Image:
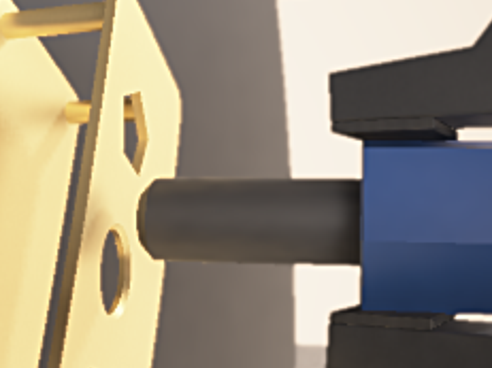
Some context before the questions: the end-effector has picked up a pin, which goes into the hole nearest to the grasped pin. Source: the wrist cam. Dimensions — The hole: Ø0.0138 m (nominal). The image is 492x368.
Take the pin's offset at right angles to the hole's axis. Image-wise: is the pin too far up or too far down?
Too far up
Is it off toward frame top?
Yes
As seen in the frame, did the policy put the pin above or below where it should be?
Above
